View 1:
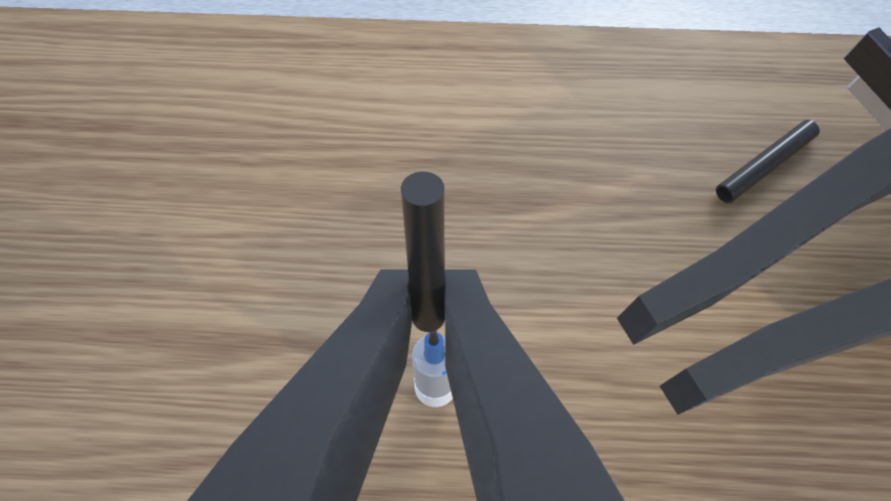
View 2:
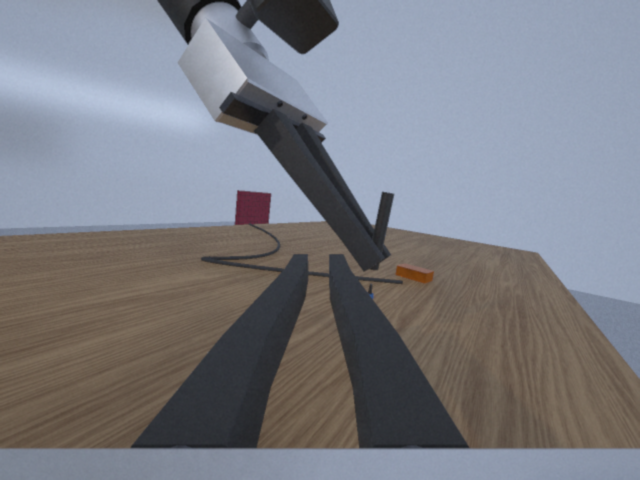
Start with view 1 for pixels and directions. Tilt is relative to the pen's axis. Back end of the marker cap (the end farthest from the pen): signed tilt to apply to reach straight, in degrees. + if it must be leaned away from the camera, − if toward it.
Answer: -3°
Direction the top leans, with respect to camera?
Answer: Away from the camera.
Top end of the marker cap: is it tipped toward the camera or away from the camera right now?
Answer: away
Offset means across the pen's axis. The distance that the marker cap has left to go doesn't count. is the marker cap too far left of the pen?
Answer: yes
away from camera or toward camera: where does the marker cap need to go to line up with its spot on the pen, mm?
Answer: away from camera, 1 mm
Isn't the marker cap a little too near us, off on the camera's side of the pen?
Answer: Yes
